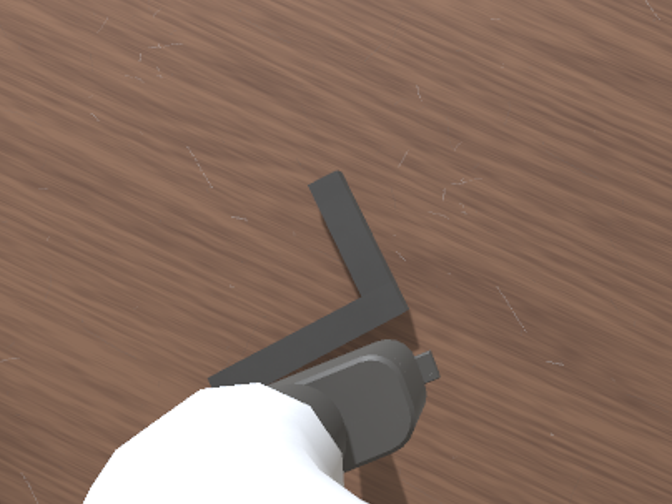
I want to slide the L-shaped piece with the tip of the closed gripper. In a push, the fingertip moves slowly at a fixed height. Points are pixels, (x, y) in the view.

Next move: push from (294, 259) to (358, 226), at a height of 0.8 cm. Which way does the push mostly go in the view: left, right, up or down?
right

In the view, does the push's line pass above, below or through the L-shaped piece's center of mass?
Above it

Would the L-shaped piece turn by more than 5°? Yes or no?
Yes
